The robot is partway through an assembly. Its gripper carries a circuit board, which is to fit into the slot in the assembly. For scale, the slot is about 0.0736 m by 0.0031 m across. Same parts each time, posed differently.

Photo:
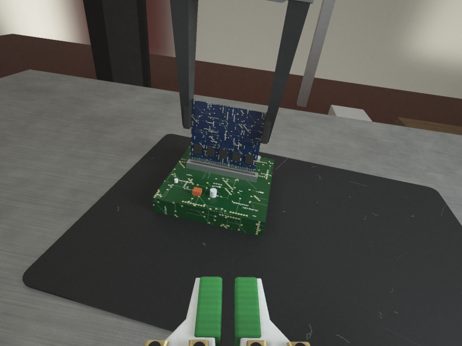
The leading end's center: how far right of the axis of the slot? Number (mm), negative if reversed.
0

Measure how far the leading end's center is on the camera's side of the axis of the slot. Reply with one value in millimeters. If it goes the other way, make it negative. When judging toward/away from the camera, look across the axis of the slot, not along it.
0

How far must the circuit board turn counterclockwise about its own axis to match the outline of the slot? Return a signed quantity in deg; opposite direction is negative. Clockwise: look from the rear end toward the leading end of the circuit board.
0

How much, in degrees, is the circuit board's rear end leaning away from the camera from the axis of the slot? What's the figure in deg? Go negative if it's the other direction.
0

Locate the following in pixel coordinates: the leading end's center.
(222, 165)

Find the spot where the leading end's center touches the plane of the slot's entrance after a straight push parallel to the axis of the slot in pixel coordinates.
(222, 167)

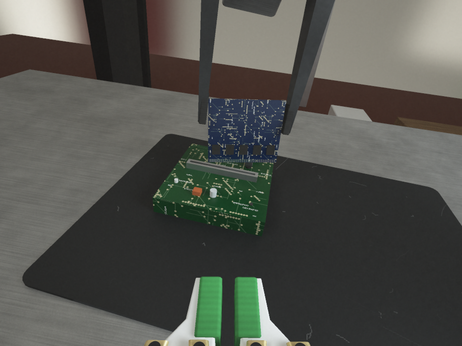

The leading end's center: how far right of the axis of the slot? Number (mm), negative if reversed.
21

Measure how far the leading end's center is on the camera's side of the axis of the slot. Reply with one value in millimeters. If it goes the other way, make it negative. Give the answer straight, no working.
4

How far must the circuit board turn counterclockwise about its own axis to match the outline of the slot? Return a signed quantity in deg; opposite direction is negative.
-16

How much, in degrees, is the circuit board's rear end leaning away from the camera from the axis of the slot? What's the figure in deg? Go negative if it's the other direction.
1

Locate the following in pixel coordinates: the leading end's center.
(242, 162)

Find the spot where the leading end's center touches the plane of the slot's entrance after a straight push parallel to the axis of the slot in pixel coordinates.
(240, 171)

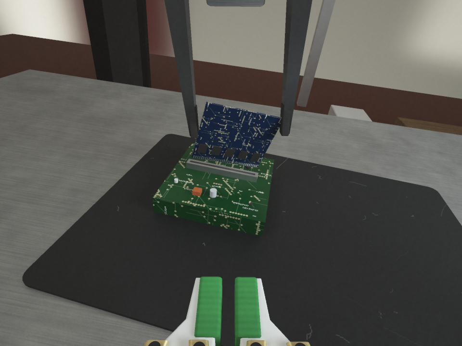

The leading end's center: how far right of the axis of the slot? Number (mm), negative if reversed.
3

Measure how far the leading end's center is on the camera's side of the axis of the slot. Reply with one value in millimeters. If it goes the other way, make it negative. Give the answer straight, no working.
6

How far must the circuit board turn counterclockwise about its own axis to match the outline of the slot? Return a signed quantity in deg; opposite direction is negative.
-19

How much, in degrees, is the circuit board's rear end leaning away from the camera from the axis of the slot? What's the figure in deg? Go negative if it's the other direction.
-12

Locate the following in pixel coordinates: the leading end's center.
(225, 162)

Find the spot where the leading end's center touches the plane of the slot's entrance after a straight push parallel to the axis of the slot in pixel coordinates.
(224, 171)

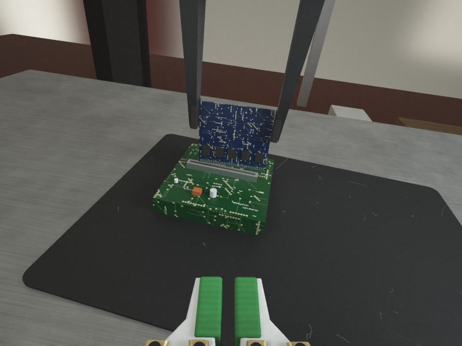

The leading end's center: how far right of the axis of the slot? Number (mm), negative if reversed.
10

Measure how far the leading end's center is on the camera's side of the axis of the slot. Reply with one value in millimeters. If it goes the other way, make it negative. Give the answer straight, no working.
3

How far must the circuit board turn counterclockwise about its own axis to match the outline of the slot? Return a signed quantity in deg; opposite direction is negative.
-2

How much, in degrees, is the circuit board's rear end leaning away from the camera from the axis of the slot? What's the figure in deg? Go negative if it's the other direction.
0

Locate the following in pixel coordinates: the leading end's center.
(231, 165)

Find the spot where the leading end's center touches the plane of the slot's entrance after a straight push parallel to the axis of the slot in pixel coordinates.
(231, 170)

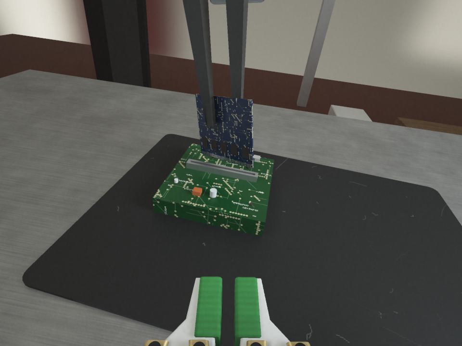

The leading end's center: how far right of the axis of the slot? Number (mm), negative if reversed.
3

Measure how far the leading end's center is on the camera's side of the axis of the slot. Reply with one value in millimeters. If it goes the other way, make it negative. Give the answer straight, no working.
-1

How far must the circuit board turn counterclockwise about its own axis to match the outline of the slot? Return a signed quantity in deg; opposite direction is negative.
28

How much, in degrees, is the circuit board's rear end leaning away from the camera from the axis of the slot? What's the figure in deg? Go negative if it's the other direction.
8

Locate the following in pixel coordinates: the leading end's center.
(225, 160)

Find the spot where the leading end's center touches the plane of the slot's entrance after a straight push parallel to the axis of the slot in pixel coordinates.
(224, 167)

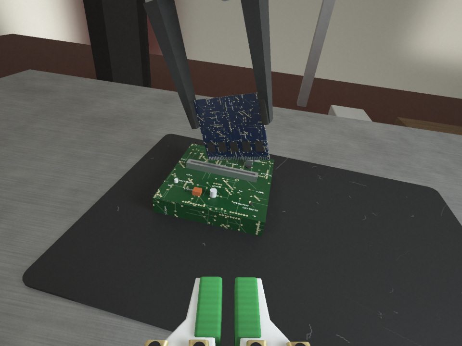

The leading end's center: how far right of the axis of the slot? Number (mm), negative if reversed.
15

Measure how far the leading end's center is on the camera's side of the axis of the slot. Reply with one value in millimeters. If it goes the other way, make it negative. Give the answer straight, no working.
0

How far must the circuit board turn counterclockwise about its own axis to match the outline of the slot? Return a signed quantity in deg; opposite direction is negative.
13

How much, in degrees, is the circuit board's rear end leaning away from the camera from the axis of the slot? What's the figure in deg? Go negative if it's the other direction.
7

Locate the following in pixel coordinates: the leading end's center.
(237, 159)

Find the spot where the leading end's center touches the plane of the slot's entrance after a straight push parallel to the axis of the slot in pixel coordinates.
(236, 169)

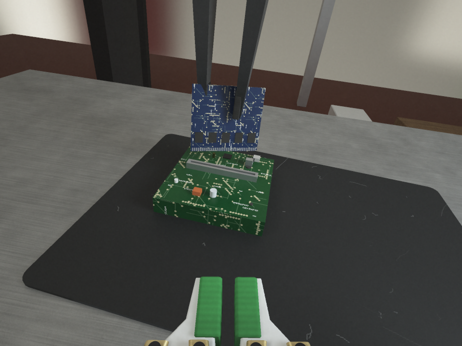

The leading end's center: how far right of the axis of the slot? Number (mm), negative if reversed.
0

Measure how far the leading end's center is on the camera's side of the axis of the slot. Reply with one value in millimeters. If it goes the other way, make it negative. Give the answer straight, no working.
-4

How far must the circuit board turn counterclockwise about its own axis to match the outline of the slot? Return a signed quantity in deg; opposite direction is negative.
-24

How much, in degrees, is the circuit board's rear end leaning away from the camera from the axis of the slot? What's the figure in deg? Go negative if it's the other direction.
7

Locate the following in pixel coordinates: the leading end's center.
(224, 150)

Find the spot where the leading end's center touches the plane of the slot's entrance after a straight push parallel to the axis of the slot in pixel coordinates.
(222, 165)

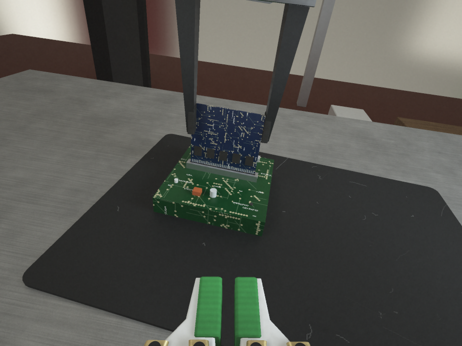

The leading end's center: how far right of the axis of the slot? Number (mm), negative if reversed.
0

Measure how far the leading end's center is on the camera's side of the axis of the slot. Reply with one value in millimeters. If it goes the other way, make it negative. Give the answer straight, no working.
0

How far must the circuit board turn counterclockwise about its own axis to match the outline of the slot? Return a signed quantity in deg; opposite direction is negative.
0

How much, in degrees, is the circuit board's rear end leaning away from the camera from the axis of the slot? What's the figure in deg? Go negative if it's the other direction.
0

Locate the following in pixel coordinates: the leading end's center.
(222, 167)

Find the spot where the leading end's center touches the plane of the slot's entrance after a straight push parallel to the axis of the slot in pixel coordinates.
(222, 167)
